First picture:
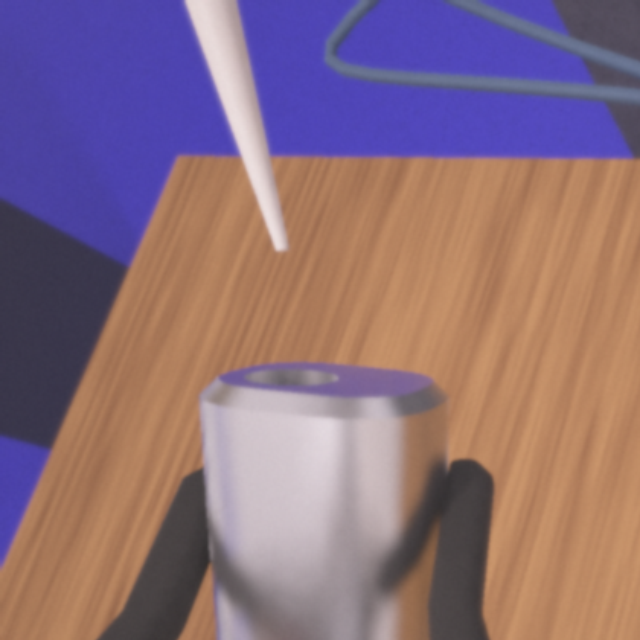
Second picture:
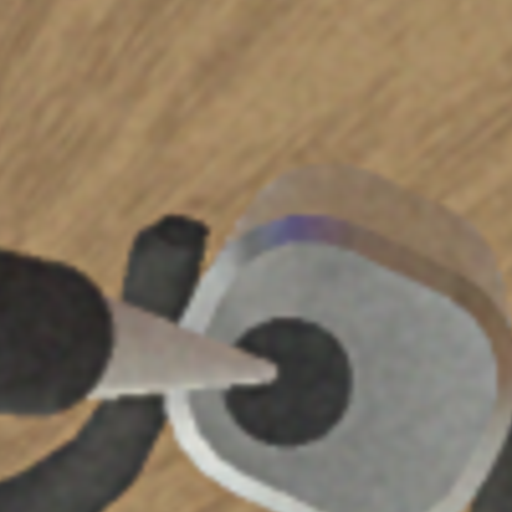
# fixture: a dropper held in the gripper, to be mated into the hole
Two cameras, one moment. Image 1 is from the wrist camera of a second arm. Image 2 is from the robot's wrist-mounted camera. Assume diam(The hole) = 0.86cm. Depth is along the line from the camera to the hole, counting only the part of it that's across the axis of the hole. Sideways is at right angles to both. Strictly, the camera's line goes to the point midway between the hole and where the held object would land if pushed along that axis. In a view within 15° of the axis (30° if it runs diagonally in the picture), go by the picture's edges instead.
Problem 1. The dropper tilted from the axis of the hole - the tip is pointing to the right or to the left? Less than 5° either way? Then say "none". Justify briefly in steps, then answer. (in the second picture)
Tip at (266, 372)
30 mm back along its center line: (82, 344)
If it were straight, that would be at (229, 480)
The difference has a component of 149.2 px to the left
At about 20.67 px/mm, that's 149.2 / 20.67 = 7.2 mm
Its tail end leans asin(7.2 / 30) = 14° that way, so its tip points to the right
Answer: Right
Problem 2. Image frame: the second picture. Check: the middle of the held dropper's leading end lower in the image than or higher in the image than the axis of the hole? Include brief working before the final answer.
Tip at (266, 372), hole at (287, 382)
Gap along the axis ≈ 12.1 mm
Pushed straight in, it lands at (278, 339)
Its miss has a component of 43.1 px toward the top of the picture
Scale that way ≈ 15.22 px/mm
Offset = 43.1 / 15.22 = 2.8 mm
Answer: Higher
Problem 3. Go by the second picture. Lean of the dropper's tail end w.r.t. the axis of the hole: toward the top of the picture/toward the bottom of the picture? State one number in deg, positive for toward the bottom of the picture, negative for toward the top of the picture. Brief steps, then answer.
Tip at (266, 372)
30 mm back along its center line: (82, 344)
If it were straight, that would be at (229, 480)
The difference has a component of 131.4 px toward the top of the picture
At about 20.34 px/mm, that's 131.4 / 20.34 = 6.5 mm
Its tail end leans asin(6.5 / 30) = 13° that way, so its tip points toward the bottom of the picture
Answer: -13
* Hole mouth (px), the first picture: (292, 377)
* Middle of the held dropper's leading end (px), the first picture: (283, 250)
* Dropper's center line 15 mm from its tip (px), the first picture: (237, 92)
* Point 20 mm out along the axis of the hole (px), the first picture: (284, 163)
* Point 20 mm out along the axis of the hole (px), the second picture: (268, 445)
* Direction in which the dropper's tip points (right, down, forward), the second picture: [0.19, 0.17, 0.97]
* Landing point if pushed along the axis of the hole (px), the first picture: (287, 372)
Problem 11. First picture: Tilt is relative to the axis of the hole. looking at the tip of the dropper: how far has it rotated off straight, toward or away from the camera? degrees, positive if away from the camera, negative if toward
-14°
